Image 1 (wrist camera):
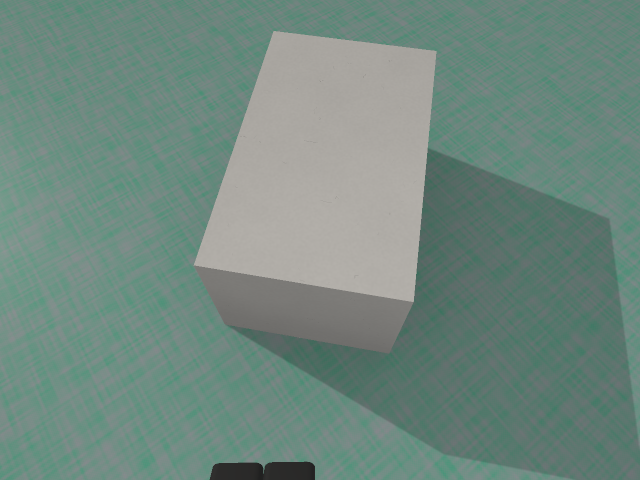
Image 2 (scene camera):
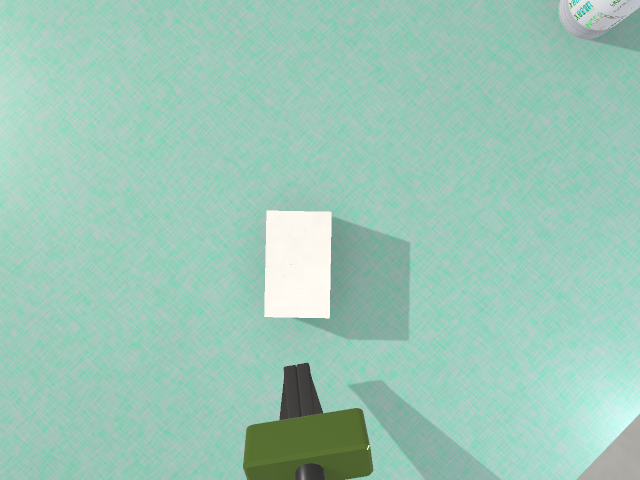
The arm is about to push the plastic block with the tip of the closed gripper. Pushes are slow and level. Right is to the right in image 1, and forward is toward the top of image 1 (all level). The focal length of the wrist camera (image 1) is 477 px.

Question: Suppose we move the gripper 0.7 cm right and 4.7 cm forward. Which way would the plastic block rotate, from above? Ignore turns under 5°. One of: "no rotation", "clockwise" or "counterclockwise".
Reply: no rotation

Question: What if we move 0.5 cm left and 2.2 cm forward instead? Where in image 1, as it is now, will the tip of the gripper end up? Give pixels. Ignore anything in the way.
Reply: (246, 361)

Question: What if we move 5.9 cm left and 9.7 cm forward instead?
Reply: (75, 98)
